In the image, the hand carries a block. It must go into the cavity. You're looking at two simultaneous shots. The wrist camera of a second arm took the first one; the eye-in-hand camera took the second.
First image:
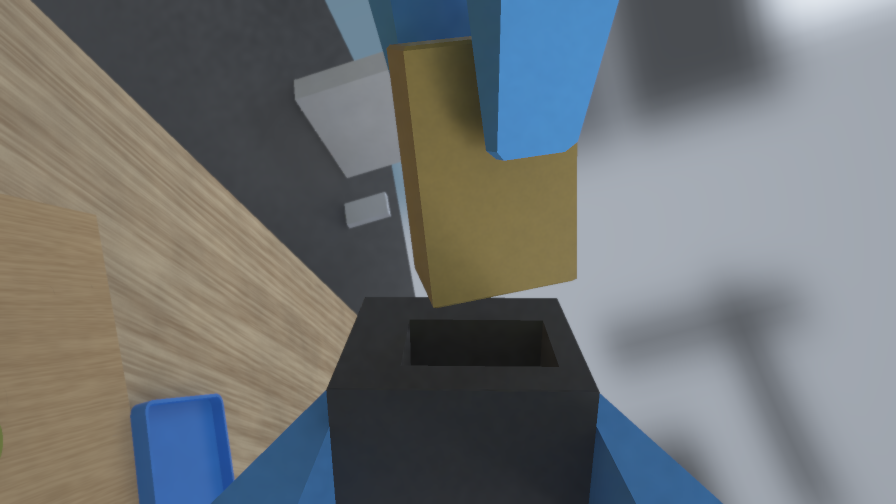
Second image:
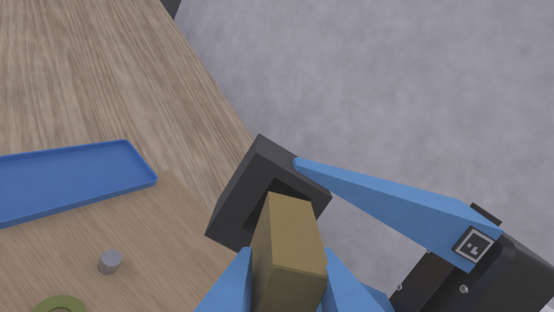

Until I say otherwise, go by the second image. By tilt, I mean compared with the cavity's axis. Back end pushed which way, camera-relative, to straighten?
Toward the camera.

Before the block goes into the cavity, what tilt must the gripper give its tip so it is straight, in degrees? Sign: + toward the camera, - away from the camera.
-7°

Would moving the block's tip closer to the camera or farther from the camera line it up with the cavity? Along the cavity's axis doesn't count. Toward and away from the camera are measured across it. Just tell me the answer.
Farther

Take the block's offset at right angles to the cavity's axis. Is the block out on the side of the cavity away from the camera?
No

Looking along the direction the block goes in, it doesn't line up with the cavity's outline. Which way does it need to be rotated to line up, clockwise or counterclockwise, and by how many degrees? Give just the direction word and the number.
clockwise 15

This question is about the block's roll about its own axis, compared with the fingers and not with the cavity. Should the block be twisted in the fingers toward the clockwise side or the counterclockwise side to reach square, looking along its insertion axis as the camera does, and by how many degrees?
the counterclockwise side, 18 degrees

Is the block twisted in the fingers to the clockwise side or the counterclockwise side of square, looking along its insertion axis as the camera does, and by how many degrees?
the clockwise side, 18 degrees

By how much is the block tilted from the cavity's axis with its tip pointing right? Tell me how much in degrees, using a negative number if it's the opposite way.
-1

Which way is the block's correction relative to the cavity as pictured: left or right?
Left

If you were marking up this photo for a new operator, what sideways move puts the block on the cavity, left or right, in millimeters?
Left, 1 mm
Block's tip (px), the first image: (491, 275)
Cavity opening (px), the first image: (477, 341)
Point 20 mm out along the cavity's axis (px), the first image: (479, 257)
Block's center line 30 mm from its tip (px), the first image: (482, 138)
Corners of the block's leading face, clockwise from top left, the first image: (418, 271), (537, 248), (572, 280), (436, 308)
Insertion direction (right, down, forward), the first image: [0.00, 0.95, 0.31]
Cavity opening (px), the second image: (275, 213)
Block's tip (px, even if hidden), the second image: (279, 223)
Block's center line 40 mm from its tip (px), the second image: (285, 288)
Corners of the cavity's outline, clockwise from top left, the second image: (274, 177), (311, 198), (277, 248), (240, 228)
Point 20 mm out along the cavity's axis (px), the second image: (276, 232)
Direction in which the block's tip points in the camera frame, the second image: [-0.05, -0.38, 0.92]
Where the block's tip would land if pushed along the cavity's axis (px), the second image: (278, 209)
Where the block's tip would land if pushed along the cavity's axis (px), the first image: (489, 340)

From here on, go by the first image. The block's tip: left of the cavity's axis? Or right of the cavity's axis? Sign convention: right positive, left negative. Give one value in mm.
3
